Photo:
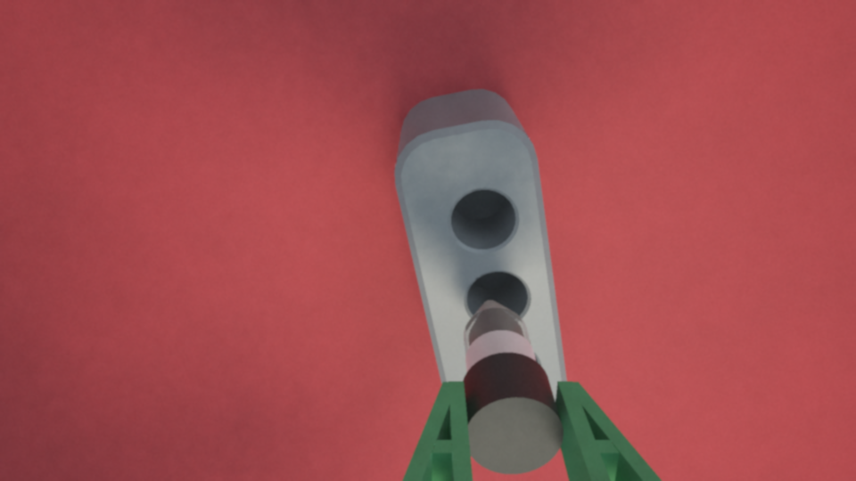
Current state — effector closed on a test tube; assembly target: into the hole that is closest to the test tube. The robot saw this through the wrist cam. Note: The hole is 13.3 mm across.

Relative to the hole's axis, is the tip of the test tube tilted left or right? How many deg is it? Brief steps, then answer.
Tip at (490, 306)
30 mm back along its center line: (506, 394)
If it were straight, that would be at (506, 394)
The difference has a component of 0.0 px right
At about 5.88 px/mm, that's 0.0 / 5.88 = 0.0 mm
Its rear end leans asin(0.0 / 30) = 0° that way
=> 0°
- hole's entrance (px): (497, 300)
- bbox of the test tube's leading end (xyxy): [482, 300, 497, 312]
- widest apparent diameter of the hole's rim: 61 px
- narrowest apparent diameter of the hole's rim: 53 px
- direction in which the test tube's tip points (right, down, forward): [0.00, -0.40, 0.91]
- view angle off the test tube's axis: 31°
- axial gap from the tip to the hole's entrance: 1.5 mm
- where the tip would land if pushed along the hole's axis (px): (489, 303)
